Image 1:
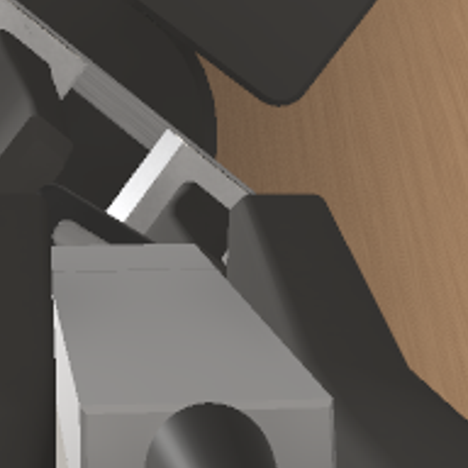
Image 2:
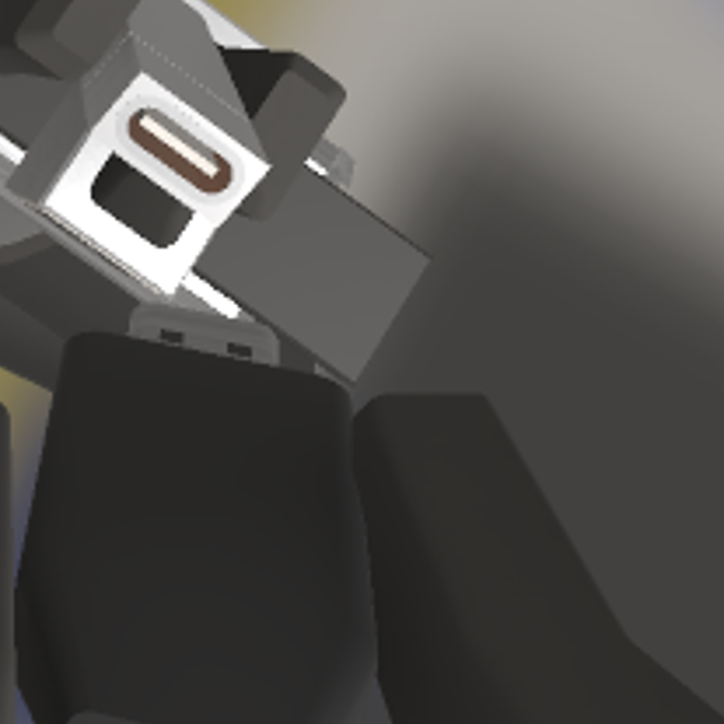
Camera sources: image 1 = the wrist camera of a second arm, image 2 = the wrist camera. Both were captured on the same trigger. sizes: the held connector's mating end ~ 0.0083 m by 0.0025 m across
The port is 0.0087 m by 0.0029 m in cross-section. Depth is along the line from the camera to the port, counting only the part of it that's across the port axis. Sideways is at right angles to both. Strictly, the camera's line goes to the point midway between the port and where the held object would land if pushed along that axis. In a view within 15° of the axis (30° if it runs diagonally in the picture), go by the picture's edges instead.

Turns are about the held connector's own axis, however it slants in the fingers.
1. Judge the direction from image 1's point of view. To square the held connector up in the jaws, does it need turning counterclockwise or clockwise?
clockwise
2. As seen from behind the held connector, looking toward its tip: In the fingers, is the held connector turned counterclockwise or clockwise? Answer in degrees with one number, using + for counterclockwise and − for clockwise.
-8
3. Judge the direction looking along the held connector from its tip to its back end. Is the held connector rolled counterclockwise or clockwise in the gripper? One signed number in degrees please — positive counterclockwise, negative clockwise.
8
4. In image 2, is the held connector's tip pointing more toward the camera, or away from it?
away
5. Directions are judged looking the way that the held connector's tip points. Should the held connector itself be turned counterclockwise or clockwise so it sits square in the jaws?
counterclockwise
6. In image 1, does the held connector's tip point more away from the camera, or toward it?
toward
